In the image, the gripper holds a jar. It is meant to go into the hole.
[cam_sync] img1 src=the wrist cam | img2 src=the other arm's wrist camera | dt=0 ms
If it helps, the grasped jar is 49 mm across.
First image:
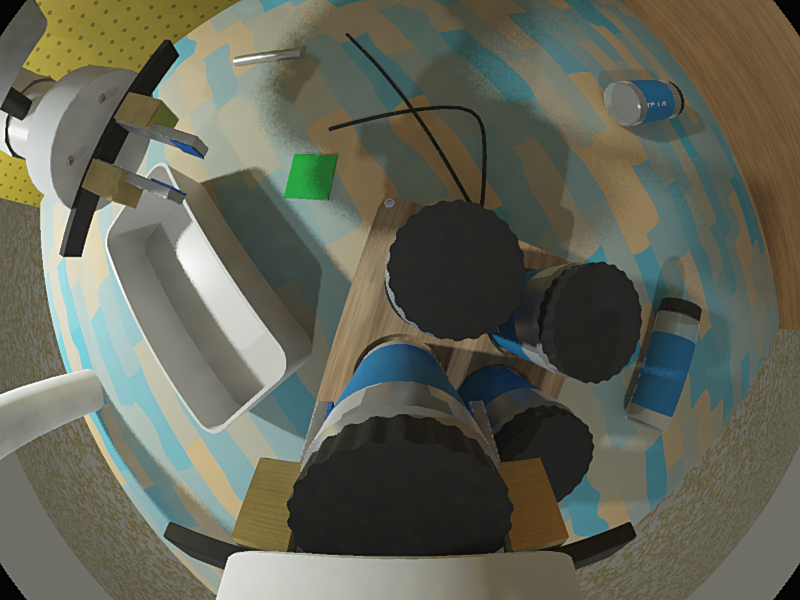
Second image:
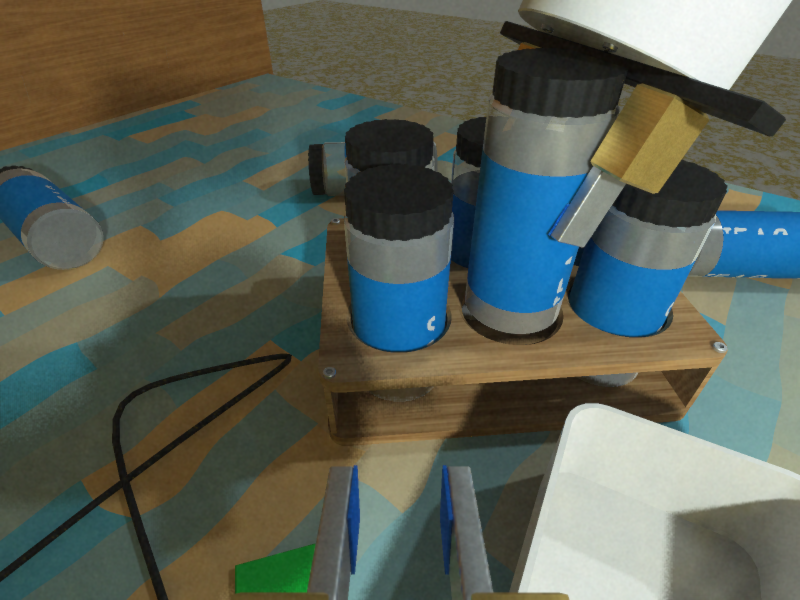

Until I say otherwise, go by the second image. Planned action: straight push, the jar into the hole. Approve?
Yes. It's lined up and straight, so guide it straight in.
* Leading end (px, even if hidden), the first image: (399, 382)
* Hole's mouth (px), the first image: (400, 381)
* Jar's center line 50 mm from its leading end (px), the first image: (399, 415)
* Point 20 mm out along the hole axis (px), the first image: (400, 391)
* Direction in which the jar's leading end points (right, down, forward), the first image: [0.00, 0.00, 1.00]
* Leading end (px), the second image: (510, 304)
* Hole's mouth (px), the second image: (510, 307)
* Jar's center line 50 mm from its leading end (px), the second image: (527, 222)
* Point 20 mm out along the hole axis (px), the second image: (516, 278)
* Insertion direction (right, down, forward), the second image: [0.00, 0.76, 0.65]
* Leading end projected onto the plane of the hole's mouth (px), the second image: (509, 308)
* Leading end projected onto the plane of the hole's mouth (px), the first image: (399, 380)
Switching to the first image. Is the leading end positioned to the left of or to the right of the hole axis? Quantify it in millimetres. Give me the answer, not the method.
Left, 0.3 mm
